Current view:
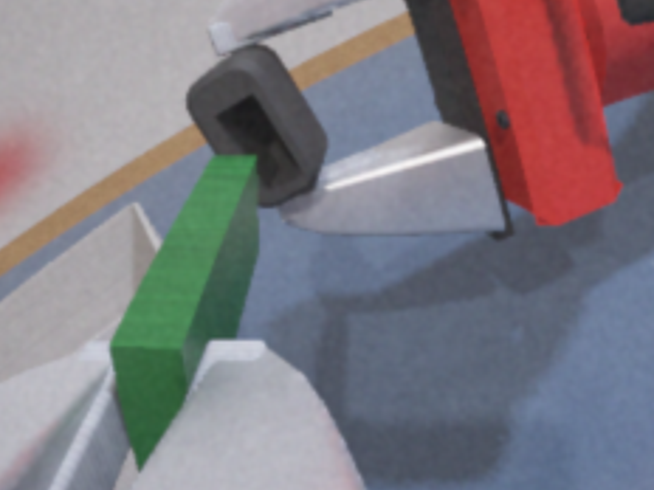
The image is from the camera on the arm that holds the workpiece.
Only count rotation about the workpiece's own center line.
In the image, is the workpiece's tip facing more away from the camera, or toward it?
away
